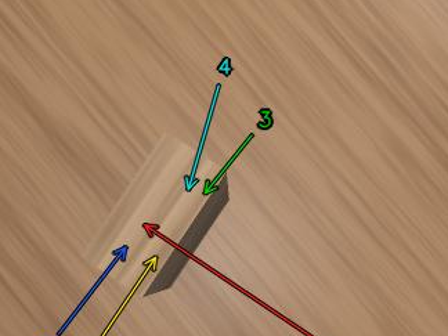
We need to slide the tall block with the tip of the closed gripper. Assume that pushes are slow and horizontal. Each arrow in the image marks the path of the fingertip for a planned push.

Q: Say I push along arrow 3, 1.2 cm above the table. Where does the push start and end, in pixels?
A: From (251, 135) to (205, 193)

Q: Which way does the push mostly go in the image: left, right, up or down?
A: down

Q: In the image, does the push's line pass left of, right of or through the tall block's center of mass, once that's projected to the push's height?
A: Through it

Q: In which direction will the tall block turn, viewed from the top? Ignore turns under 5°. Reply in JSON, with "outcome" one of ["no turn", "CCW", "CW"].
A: {"outcome": "no turn"}
